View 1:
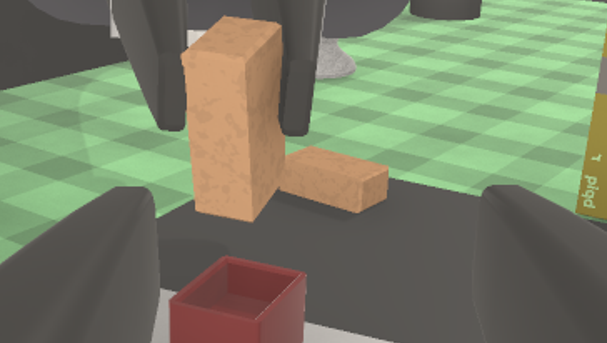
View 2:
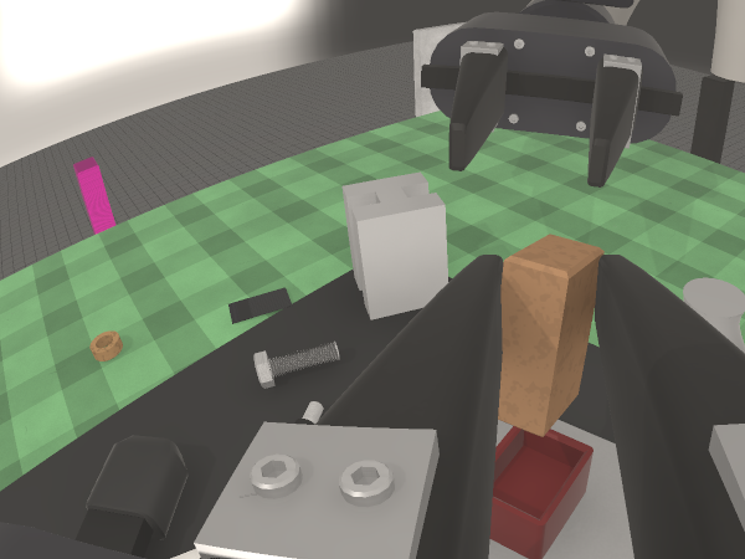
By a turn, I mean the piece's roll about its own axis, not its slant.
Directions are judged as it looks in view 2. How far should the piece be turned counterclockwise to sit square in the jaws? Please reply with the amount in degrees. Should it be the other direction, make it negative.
26
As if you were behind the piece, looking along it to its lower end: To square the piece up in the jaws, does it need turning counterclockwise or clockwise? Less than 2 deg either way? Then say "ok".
counterclockwise
